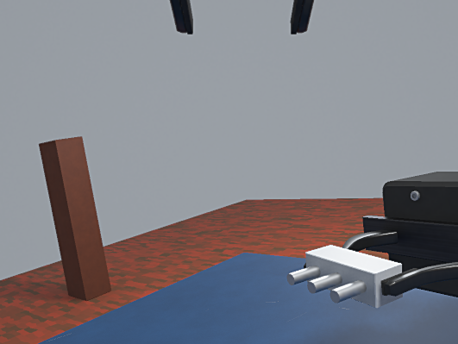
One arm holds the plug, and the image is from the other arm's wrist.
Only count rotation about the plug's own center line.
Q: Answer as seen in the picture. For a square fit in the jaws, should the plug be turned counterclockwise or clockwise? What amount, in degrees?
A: counterclockwise, 5°
